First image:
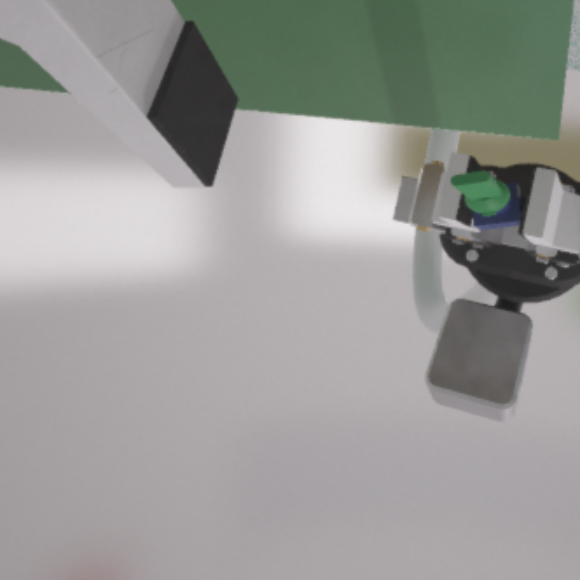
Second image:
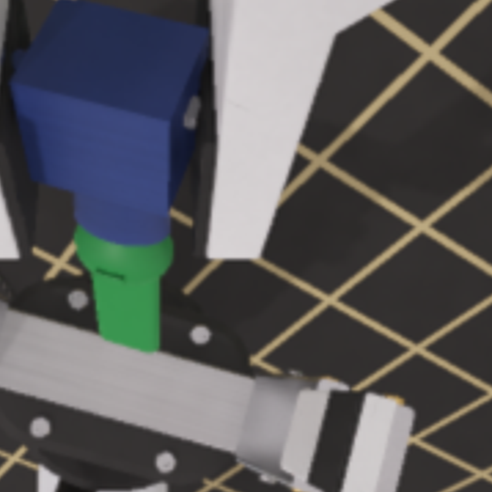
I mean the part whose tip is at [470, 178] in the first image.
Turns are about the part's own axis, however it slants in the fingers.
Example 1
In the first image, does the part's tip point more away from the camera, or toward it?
Toward
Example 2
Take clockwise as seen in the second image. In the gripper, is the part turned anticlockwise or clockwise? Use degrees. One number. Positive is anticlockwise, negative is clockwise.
-18.6
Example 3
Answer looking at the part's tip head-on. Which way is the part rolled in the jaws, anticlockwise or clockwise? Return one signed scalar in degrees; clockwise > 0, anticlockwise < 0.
-18.6
